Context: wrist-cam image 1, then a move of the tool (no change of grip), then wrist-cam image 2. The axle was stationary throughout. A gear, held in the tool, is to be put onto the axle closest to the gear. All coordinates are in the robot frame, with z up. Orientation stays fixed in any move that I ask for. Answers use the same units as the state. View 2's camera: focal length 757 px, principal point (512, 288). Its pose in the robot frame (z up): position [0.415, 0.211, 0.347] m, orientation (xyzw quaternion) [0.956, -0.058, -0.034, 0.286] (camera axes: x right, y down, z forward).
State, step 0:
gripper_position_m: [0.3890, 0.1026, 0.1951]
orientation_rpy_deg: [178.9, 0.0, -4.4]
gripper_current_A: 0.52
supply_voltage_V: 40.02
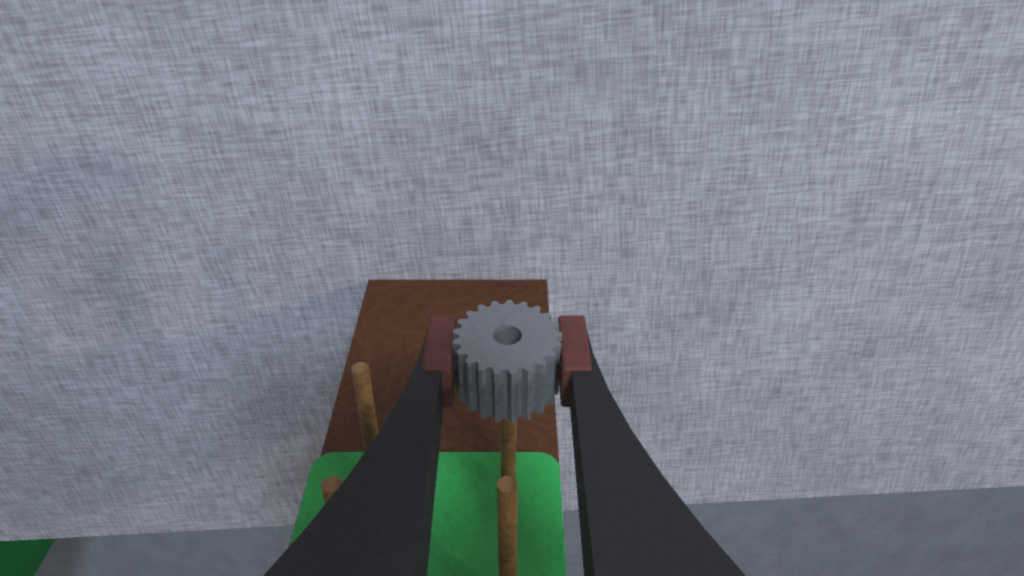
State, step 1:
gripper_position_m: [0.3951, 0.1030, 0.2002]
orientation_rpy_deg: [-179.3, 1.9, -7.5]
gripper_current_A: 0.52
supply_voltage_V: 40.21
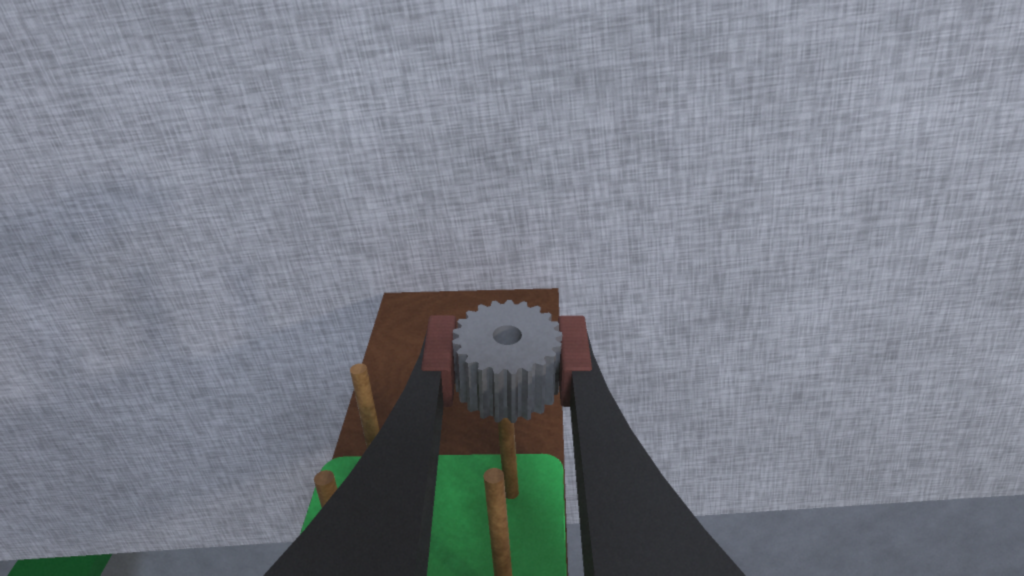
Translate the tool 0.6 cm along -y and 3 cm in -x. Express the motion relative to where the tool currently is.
[-0.0300, -0.0060, 0.0000]
